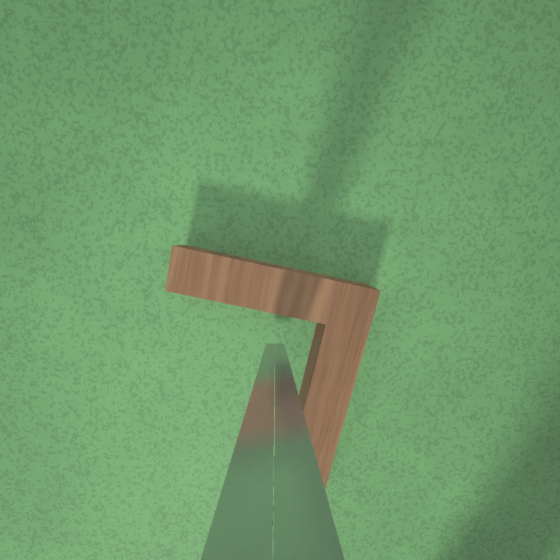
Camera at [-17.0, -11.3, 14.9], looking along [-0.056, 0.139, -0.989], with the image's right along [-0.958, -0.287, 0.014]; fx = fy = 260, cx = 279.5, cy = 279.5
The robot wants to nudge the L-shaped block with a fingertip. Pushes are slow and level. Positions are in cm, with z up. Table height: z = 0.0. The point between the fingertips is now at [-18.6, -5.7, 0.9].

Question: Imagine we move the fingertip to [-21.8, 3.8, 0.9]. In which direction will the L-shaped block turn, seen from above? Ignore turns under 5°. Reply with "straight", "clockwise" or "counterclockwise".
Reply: straight

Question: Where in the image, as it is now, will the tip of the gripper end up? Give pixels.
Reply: [281, 498]
